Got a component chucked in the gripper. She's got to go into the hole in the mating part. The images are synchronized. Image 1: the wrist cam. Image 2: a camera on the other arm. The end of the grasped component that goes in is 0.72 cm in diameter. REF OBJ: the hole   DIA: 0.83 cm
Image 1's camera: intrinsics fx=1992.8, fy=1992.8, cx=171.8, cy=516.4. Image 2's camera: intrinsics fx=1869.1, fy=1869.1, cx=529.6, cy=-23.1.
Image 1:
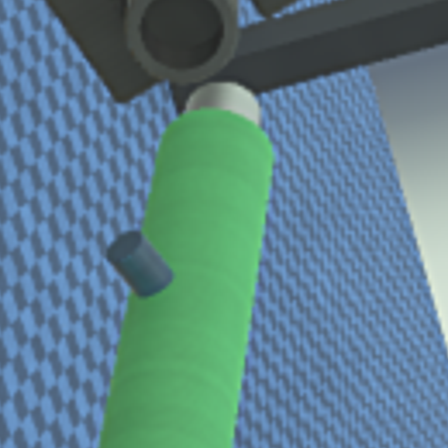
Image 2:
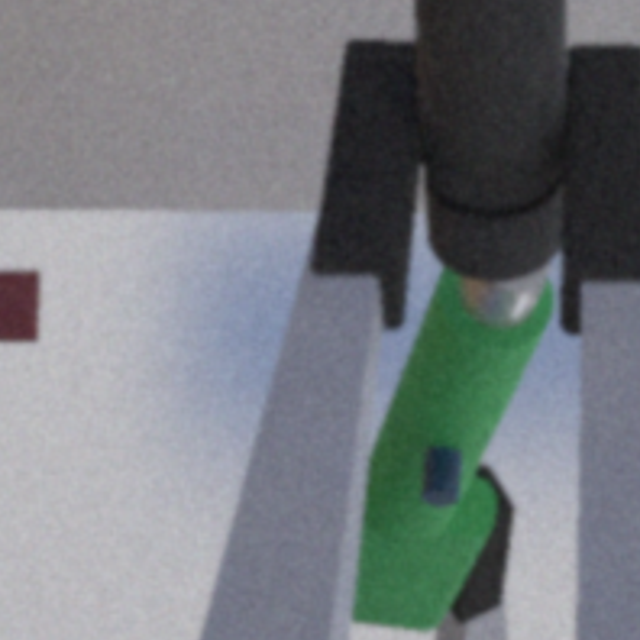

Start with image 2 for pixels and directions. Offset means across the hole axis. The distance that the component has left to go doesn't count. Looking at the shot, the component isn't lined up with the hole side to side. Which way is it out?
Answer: Right

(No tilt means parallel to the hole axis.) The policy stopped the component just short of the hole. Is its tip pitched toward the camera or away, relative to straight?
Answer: Its tip is pitched toward the camera.

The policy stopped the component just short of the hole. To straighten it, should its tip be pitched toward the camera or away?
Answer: Its tip should be pitched away from the camera.

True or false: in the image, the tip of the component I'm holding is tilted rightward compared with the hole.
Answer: True

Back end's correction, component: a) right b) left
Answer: a

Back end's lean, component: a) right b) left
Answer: b

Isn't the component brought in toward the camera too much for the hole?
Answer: No

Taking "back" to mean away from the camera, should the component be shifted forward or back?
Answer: forward
